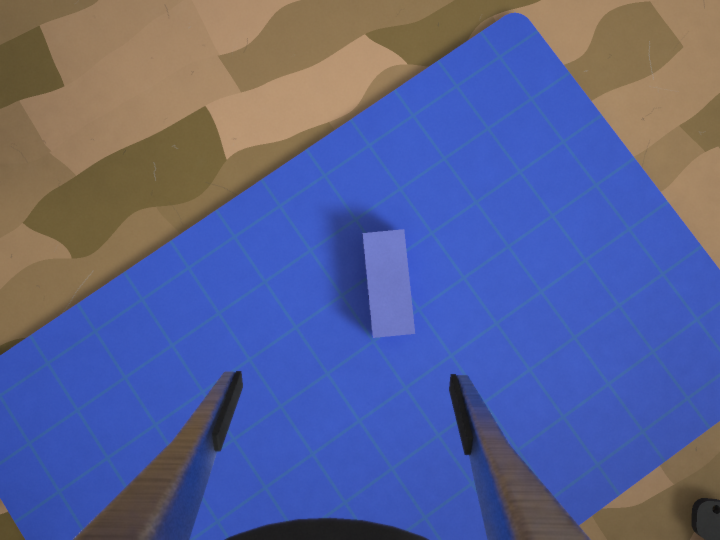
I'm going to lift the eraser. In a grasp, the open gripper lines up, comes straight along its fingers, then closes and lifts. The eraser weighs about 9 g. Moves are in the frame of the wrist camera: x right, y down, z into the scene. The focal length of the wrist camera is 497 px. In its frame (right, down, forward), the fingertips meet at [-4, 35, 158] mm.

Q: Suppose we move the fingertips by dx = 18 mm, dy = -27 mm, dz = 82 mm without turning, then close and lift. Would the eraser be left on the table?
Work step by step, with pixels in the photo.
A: Open fingertips: [319, 286] and [455, 288]
Their height above the table: 8 mm
Way in: clear.
The fingers overlap it by 5 mm from their tips.
Width at the pads: 20 mm
Once gripped, the pads press on it about 5° from head-on.
Weight: about 9 g
Center of mass: [388, 283]
The pads can hold that.
Answer: No.
